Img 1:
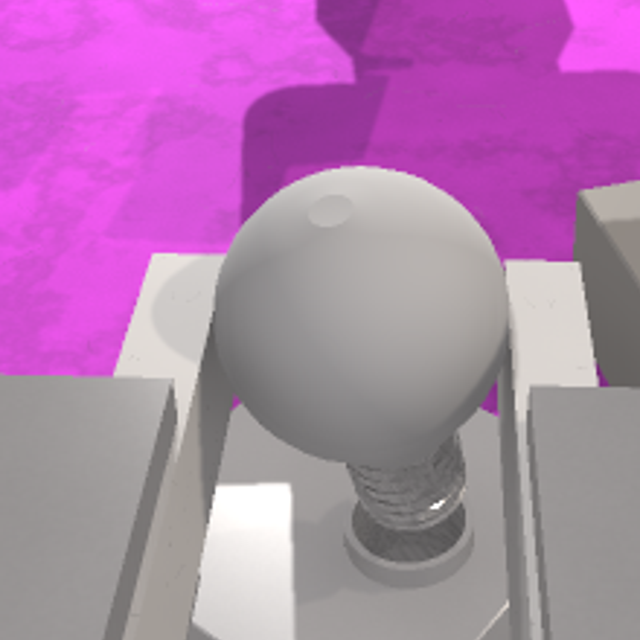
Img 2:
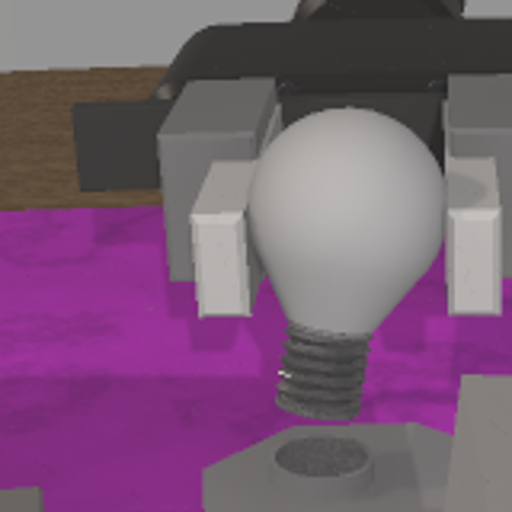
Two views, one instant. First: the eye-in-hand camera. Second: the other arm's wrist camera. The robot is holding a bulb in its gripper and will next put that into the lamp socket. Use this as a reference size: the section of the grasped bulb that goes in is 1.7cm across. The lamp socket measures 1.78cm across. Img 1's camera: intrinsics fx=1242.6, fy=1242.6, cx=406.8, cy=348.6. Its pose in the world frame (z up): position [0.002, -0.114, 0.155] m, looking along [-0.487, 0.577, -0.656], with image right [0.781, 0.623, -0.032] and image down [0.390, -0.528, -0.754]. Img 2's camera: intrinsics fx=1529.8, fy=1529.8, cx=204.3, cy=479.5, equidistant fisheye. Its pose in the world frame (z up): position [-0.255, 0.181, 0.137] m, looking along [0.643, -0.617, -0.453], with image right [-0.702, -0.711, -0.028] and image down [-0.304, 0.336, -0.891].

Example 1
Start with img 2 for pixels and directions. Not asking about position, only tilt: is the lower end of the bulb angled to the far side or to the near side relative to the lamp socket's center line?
near side

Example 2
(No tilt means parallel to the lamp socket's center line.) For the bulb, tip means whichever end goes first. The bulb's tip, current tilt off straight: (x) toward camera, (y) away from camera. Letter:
x

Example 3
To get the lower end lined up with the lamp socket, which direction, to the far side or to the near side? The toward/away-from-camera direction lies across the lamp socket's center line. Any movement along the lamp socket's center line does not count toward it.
near side

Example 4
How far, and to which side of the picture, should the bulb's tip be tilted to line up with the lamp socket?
8° to the right

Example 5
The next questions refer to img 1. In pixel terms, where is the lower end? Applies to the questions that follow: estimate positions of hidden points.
(413, 485)

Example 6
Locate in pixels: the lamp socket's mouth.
(408, 518)

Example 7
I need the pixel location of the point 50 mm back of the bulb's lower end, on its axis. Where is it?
(343, 253)

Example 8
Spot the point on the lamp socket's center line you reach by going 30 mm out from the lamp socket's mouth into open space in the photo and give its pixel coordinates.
(402, 375)

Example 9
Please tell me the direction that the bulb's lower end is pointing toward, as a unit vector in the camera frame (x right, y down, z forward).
[0.17, 0.63, 0.75]

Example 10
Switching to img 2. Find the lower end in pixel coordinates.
(317, 408)

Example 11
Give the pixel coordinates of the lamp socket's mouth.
(321, 456)

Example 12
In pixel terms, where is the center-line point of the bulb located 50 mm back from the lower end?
(356, 148)

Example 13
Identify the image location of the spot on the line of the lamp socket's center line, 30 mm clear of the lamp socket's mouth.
(321, 309)

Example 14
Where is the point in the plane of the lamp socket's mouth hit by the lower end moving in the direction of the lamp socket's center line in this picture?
(316, 452)

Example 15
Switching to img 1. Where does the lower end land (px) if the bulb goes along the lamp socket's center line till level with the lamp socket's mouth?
(415, 527)
